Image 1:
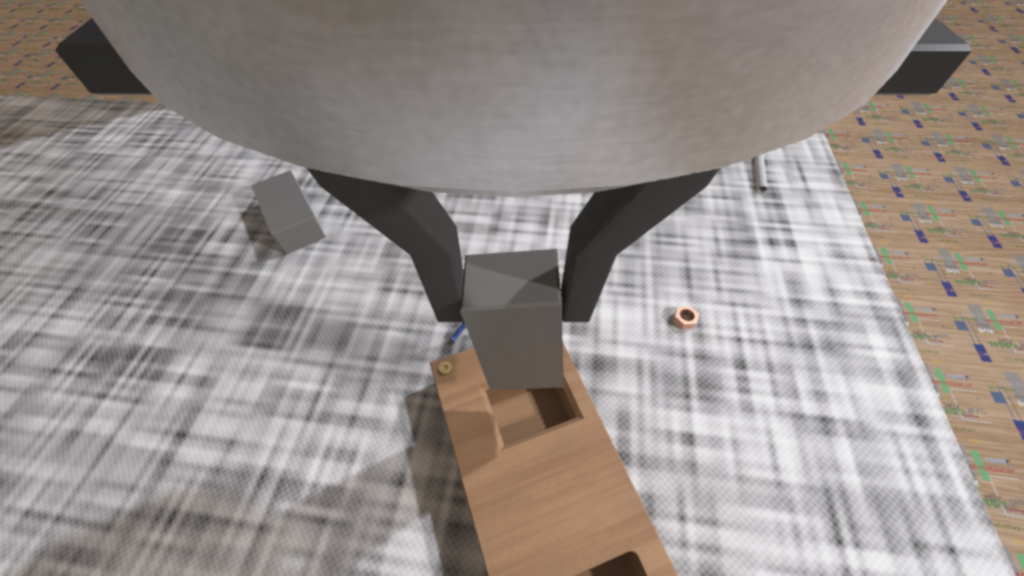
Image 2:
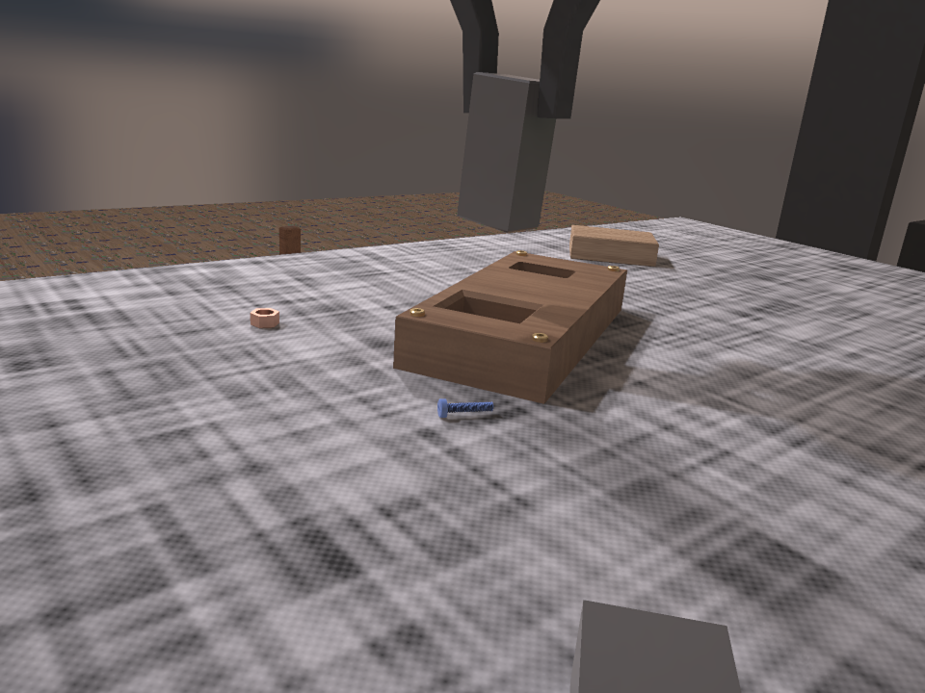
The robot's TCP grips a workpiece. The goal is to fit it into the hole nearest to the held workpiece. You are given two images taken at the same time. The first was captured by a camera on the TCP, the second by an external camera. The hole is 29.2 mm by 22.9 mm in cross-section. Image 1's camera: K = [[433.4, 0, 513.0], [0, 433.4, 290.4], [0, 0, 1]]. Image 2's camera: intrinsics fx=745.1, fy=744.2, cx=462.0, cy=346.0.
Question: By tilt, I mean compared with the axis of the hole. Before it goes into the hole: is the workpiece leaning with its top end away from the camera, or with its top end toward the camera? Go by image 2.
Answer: toward
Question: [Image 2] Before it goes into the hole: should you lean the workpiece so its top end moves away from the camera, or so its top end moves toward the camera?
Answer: away
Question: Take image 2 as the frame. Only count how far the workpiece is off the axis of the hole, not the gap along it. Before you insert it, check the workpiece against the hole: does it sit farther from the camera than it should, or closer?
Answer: Closer
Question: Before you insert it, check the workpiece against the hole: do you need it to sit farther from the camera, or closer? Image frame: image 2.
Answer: Farther
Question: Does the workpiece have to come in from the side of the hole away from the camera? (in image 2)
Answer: No
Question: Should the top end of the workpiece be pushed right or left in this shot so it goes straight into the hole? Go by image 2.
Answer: Left.
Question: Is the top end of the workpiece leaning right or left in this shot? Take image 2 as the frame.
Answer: Right.
